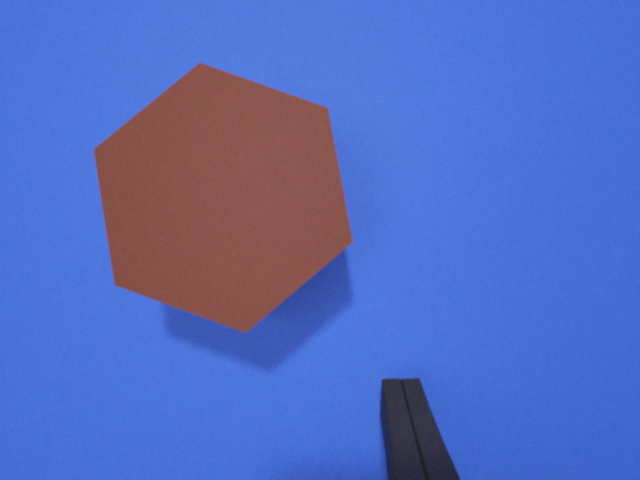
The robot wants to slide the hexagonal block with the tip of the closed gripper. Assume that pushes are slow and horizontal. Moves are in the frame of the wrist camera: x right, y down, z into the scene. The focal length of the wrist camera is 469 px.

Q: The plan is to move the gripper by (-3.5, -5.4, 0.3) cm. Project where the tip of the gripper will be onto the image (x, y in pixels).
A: (278, 208)

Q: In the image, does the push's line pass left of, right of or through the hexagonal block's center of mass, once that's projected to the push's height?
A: Right of it

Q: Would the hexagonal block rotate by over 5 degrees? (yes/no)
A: yes

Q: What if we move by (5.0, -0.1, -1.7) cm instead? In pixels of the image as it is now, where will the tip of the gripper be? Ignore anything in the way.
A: (613, 415)

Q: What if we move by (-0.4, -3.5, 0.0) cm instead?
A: (385, 270)
